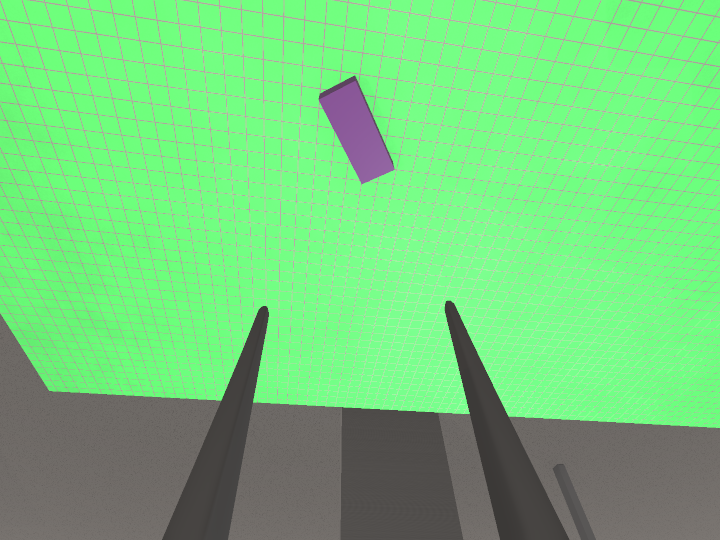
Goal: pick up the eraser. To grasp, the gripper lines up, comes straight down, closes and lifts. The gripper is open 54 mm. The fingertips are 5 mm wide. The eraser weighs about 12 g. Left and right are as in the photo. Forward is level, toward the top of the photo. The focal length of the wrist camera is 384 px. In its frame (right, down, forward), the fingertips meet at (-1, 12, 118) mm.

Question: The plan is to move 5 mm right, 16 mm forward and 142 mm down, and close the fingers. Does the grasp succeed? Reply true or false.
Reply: true

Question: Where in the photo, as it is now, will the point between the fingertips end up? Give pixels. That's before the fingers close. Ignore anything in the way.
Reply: (360, 108)

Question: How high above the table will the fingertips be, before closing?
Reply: 3 mm

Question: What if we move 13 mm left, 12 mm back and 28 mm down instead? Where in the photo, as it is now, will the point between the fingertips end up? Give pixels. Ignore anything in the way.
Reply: (322, 280)

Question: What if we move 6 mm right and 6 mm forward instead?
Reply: (378, 293)

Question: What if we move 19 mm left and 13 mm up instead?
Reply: (288, 343)

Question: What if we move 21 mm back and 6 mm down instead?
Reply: (356, 337)
